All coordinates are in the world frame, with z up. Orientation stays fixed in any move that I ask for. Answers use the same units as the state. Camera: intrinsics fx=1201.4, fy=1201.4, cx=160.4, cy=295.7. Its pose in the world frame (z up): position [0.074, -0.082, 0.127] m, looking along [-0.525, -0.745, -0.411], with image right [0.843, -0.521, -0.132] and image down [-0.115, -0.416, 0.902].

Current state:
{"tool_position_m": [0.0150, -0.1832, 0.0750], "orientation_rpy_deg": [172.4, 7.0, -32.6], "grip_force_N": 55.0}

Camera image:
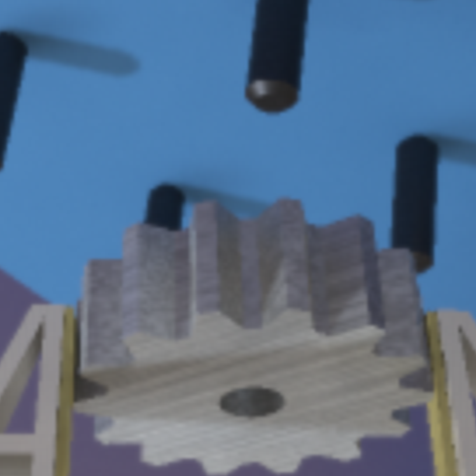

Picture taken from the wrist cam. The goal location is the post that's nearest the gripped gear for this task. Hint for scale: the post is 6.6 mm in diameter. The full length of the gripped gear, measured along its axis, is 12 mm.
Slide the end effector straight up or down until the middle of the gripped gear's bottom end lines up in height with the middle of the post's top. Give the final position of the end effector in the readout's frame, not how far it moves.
[0.0150, -0.1832, 0.0473]
